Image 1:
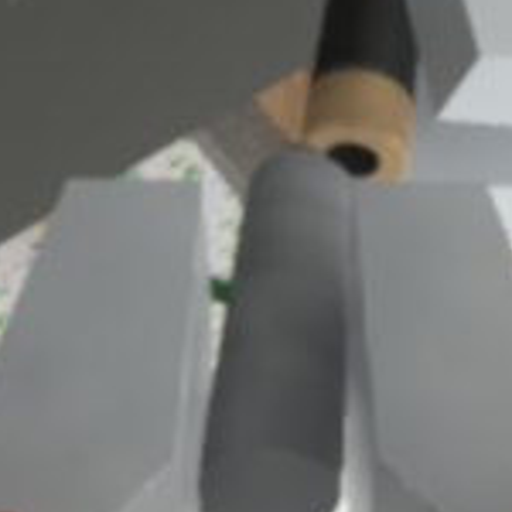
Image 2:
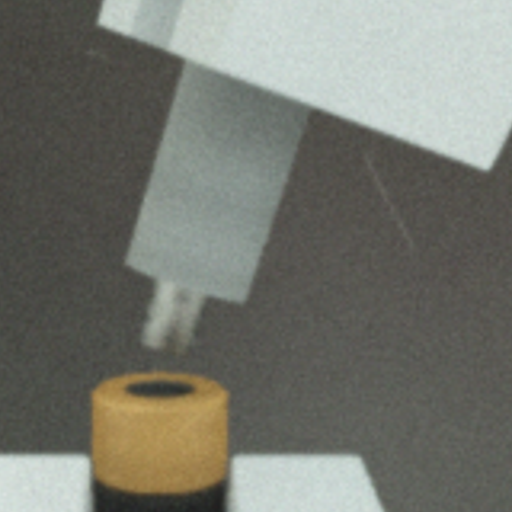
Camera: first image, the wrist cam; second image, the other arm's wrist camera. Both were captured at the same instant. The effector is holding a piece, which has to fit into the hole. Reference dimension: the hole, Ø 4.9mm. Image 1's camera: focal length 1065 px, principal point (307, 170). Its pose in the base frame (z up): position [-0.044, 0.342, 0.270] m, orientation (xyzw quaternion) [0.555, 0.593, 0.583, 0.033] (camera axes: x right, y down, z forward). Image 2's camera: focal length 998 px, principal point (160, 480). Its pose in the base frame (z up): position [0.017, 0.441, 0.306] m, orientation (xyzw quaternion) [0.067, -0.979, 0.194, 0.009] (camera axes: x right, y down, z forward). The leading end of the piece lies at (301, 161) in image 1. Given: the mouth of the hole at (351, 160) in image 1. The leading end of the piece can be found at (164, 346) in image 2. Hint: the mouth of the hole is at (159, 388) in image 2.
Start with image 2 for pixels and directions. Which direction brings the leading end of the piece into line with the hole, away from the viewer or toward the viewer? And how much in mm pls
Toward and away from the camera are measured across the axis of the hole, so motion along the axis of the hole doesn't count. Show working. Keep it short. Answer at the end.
Image 2: tip at (164, 346), hole at (159, 388)
Image 1: tip at (301, 161), hole at (351, 160)
Let g be the gap along the axis, d the offset away from image 2's camera, and s the offset to the right in image 2
s ≈ 0.3 mm
In image 2 it looks 3.2 mm out along the axis: 0.97 g + 0.26 d = 3.2
In image 1 it looks -4.3 mm across the axis (right is positive): -0.96 d + 0.27 s = -4.3
Solving: g = 2.1 mm, d = 4.6 mm
Answer: toward, 4.6 mm
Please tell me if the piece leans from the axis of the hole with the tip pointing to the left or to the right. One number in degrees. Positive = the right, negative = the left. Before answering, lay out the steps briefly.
Tip at (164, 346)
10 mm back along its center line: (205, 217)
If it were straight, that would be at (164, 210)
The difference has a component of 41.2 px to the right
At about 13.74 px/mm, that's 41.2 / 13.74 = 3.0 mm
Its back end leans asin(3.0 / 10) = 17° that way, so its tip points to the left
Answer: -17
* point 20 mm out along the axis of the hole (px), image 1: (321, 363)
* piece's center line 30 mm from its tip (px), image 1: (273, 434)
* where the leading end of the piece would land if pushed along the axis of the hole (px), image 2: (164, 373)
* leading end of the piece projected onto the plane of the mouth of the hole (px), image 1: (304, 143)
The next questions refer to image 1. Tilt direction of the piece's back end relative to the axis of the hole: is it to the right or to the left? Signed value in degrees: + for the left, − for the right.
-3
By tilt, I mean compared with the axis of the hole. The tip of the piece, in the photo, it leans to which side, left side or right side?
left
